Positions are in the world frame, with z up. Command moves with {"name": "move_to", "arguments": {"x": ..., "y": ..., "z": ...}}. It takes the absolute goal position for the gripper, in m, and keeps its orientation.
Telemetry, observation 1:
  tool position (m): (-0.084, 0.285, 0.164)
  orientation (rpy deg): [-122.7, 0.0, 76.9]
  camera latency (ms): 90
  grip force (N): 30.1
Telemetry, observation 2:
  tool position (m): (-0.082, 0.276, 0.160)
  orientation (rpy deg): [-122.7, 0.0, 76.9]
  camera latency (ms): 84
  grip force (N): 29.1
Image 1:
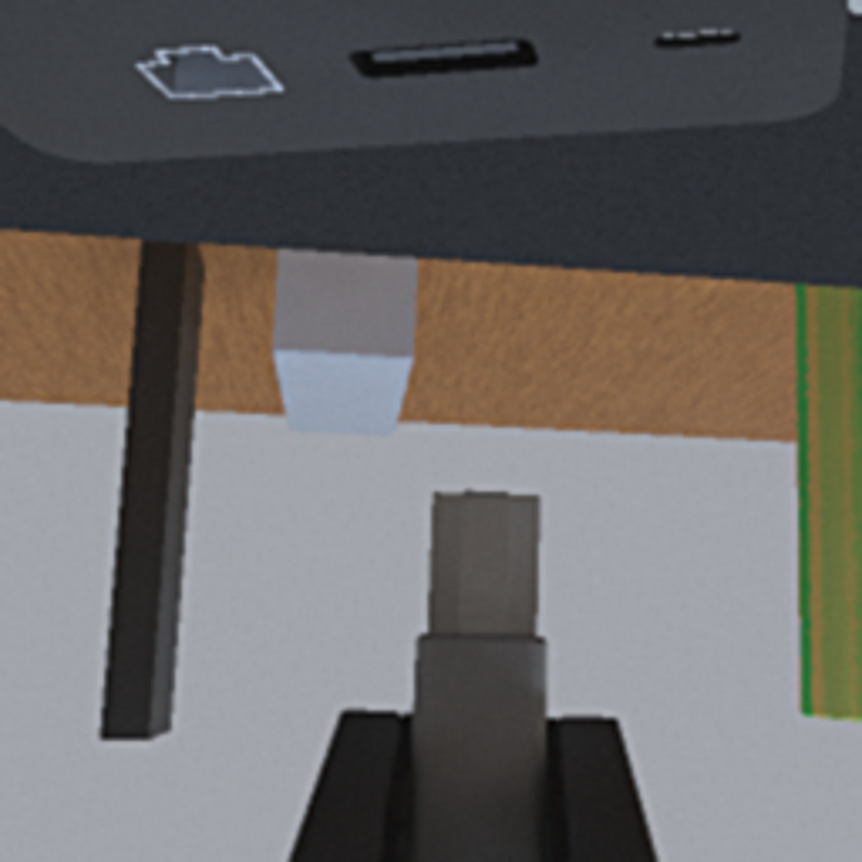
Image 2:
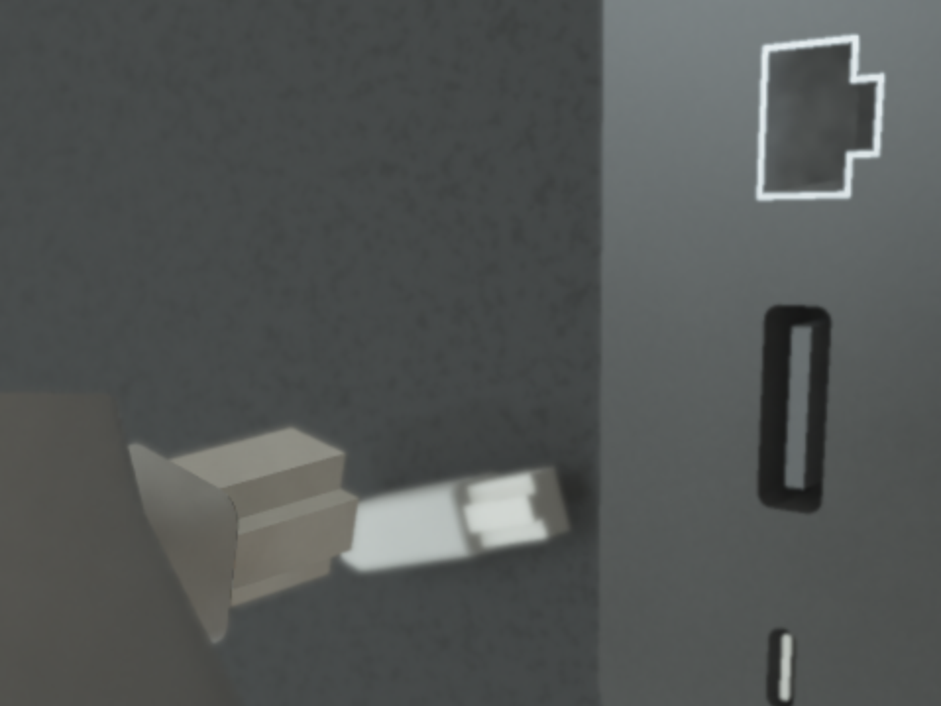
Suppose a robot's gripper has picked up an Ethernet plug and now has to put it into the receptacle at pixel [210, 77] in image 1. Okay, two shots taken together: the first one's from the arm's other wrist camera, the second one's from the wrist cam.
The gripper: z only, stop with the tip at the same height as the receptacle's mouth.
{"name": "move_to", "arguments": {"x": -0.082, "y": 0.276, "z": 0.117}}

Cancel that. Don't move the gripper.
{"name": "move_to", "arguments": {"x": -0.082, "y": 0.276, "z": 0.160}}

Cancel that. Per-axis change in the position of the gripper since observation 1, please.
(0.002, -0.009, -0.004)
